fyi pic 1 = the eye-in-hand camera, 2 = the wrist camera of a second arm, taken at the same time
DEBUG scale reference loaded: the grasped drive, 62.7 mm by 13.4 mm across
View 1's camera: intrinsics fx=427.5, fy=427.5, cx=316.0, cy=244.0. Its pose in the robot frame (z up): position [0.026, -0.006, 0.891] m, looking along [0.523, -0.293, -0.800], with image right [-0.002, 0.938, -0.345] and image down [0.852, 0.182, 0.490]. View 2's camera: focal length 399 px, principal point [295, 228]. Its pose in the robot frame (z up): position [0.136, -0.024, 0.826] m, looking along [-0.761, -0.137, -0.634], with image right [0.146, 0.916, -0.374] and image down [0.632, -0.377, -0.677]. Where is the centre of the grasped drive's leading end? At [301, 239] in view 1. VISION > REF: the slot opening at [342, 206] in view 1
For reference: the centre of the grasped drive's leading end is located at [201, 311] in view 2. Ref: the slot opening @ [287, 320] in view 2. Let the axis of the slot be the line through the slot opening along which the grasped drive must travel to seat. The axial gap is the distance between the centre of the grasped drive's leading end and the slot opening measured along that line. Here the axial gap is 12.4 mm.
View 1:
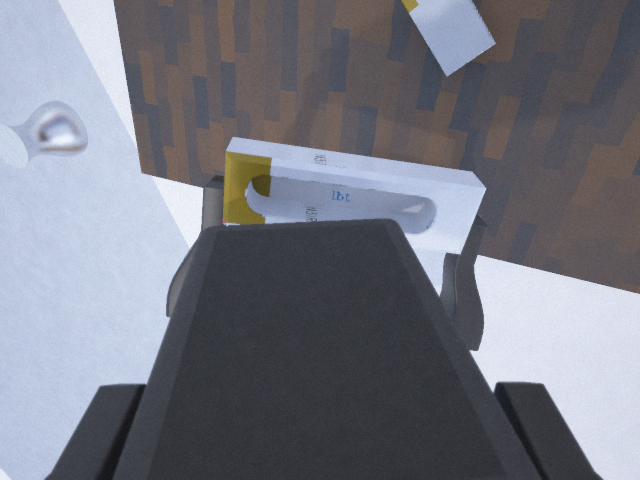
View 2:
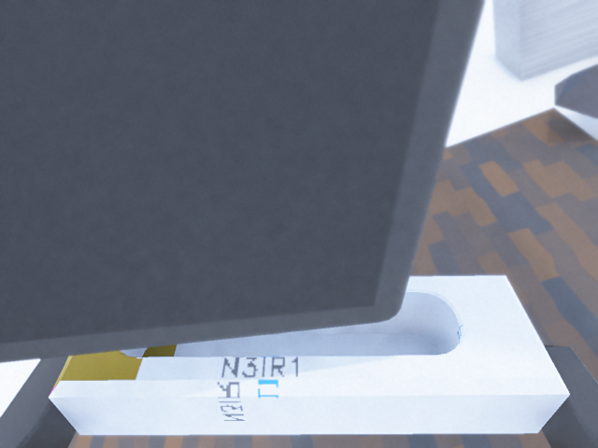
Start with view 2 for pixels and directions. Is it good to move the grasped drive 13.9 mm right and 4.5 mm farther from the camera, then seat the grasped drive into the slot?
No. Tilt the grasped drive's rear end 4° left and 3° closer to the camera, pivoting on its leading end. Roll it 9° clockwise, as seen from its rear end. Then make that move, and push it straight in.
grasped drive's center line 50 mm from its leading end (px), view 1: [311, 350]
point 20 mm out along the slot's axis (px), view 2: [282, 241]
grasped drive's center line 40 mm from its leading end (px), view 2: [155, 21]
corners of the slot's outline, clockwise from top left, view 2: [131, 293], [447, 290], [470, 353], [104, 356]
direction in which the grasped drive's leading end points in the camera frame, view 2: [-0.03, 0.80, 0.59]
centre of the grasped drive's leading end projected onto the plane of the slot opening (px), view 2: [213, 356]
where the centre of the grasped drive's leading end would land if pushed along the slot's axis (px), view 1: [302, 220]

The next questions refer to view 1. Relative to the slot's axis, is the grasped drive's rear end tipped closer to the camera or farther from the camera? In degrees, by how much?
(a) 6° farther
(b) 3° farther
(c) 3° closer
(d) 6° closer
c
